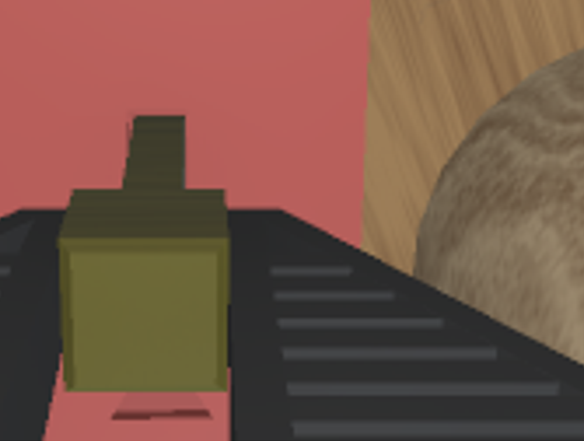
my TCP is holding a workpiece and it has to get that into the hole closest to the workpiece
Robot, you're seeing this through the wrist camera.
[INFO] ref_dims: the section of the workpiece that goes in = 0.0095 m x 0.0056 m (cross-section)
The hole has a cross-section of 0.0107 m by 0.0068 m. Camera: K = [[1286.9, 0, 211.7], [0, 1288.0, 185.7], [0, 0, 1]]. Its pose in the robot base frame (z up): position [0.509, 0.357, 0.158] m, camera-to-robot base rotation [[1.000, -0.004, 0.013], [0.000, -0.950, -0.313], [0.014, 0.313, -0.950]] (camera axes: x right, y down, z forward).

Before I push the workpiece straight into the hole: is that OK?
Yes. It's lined up and straight, so slide it straight in.

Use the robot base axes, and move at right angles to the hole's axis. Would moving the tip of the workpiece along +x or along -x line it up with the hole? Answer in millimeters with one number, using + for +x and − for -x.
-0.2

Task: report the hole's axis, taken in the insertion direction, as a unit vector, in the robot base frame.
[0.00, 0.00, -1.00]

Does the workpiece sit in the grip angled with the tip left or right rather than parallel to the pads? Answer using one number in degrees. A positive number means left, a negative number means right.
+1

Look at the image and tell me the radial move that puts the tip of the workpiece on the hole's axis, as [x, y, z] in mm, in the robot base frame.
[-0.2, 0.0, 0.0]

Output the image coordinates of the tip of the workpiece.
[160, 156]

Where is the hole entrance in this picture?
[158, 155]

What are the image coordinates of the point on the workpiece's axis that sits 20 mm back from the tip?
[154, 214]

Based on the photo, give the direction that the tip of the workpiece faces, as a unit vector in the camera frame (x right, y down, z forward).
[-0.01, -0.30, 0.95]

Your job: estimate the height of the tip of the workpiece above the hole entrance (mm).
0.2 mm

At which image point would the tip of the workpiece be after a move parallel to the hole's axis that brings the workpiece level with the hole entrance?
[160, 155]

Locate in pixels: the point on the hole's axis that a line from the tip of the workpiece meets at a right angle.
[158, 156]
